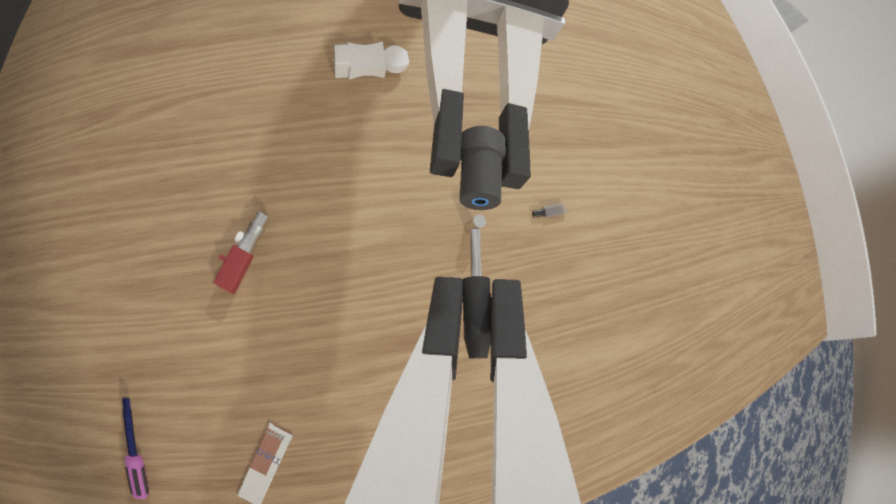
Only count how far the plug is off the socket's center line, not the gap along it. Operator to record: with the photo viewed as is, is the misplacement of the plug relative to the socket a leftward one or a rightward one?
Leftward

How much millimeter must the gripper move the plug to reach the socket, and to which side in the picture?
1.7 mm to the right

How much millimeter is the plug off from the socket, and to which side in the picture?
1.7 mm to the left

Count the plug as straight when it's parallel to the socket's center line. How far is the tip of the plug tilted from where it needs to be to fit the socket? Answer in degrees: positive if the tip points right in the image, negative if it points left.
-4°

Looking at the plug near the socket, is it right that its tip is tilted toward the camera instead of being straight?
Yes
